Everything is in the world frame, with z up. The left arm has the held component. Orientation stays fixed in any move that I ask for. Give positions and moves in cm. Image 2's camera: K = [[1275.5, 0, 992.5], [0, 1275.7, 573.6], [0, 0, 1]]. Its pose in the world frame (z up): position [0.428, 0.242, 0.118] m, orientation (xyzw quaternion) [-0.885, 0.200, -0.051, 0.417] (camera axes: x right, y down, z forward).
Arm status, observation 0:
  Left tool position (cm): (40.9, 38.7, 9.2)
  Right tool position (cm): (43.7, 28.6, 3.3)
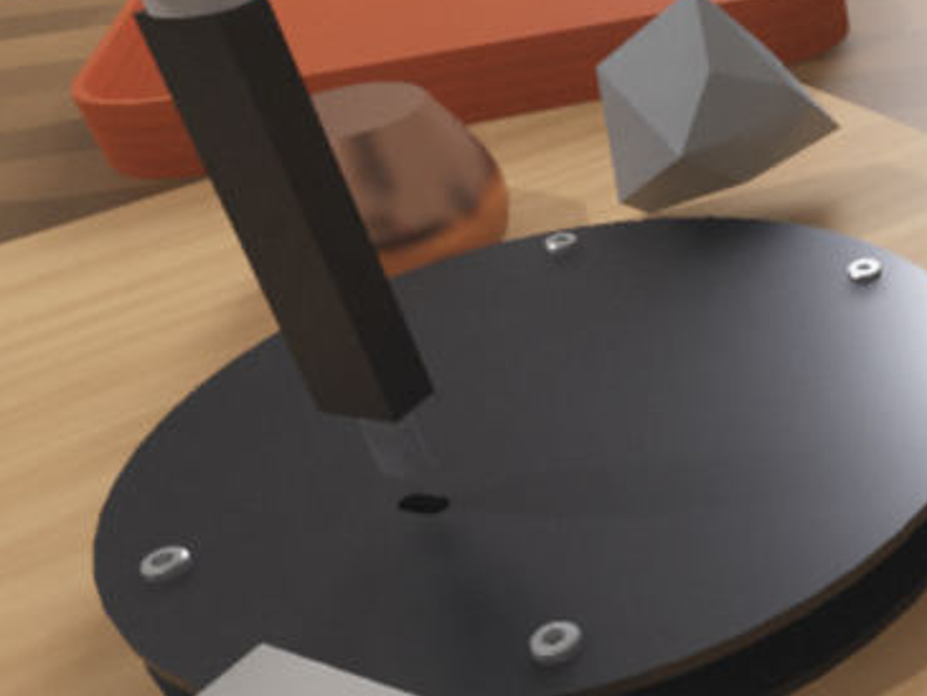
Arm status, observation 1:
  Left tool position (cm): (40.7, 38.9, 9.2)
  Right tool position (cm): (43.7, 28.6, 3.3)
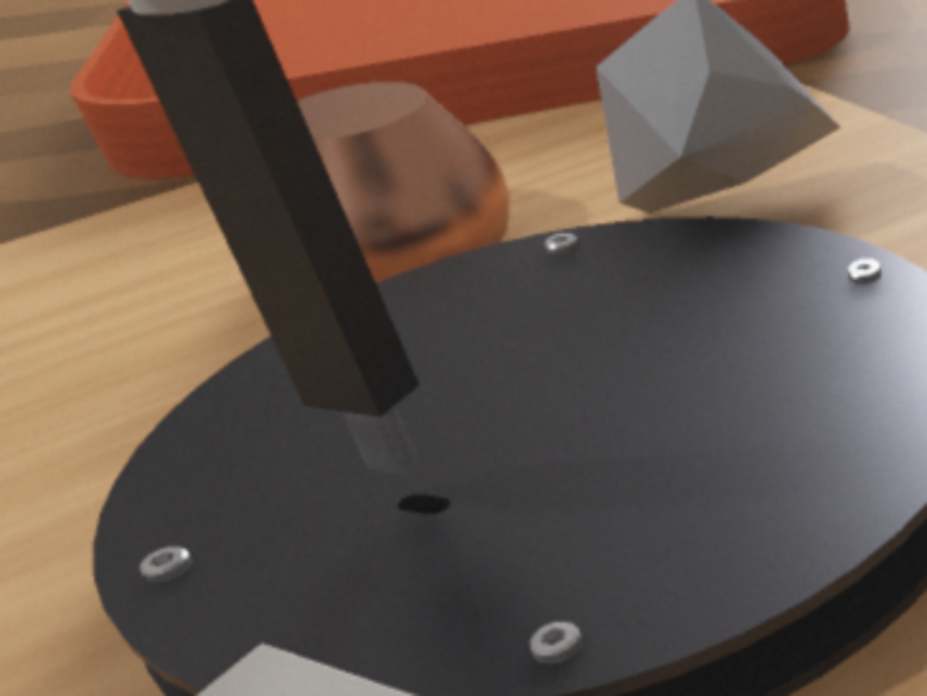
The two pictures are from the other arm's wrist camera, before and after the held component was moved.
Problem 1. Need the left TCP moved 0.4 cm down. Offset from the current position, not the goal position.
(0.0, 0.0, -0.4)
